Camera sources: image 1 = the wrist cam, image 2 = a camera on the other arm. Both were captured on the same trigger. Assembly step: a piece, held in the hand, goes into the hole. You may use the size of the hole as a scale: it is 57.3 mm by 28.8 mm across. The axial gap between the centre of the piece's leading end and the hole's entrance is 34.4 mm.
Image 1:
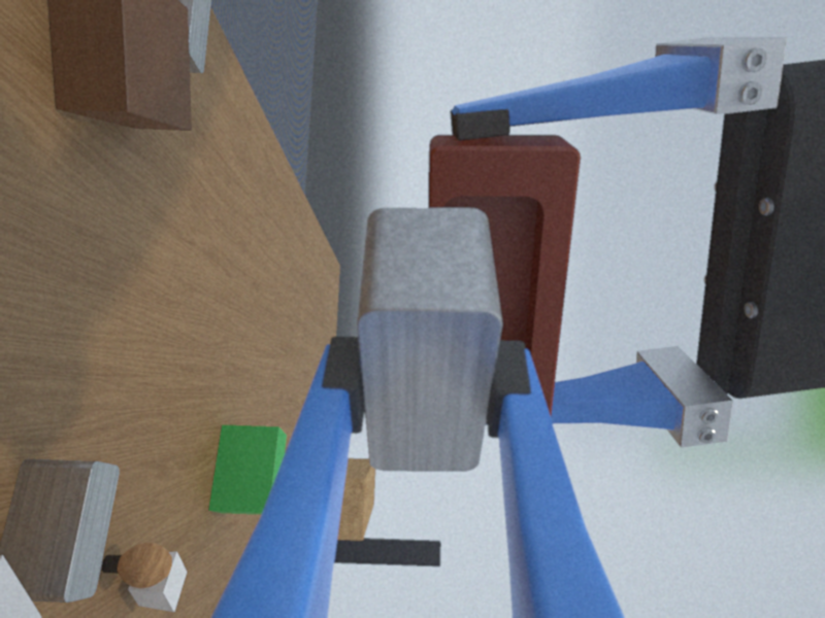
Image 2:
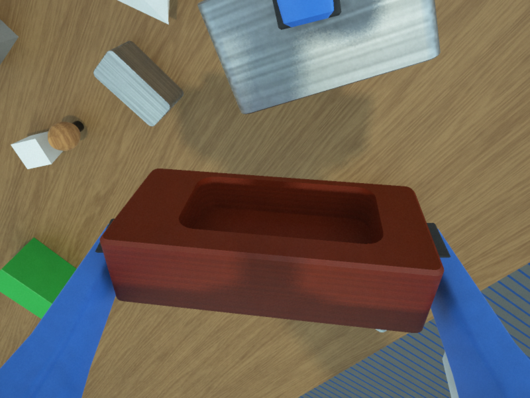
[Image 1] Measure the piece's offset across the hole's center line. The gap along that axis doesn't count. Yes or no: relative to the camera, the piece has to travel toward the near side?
No

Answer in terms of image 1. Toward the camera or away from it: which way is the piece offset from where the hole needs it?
Toward
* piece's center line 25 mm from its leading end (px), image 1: (426, 385)
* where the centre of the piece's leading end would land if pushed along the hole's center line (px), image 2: (321, 178)
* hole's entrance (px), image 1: (488, 291)
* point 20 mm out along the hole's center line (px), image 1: (494, 320)
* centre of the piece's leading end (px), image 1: (425, 300)
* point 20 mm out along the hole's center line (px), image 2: (284, 144)
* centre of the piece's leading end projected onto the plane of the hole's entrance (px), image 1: (426, 252)

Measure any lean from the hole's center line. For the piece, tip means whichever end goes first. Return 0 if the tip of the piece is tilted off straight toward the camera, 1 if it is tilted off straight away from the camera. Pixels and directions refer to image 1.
0
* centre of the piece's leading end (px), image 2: (332, 74)
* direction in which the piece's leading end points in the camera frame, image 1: [0.01, -0.71, 0.71]
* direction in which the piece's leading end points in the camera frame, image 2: [0.34, 0.80, 0.50]

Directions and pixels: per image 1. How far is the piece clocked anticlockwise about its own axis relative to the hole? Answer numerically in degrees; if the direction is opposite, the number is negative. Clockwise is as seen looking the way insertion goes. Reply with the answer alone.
-1
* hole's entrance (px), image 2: (281, 206)

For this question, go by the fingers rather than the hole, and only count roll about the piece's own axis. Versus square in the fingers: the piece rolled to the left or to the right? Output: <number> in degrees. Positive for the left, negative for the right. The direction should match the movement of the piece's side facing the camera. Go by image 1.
0
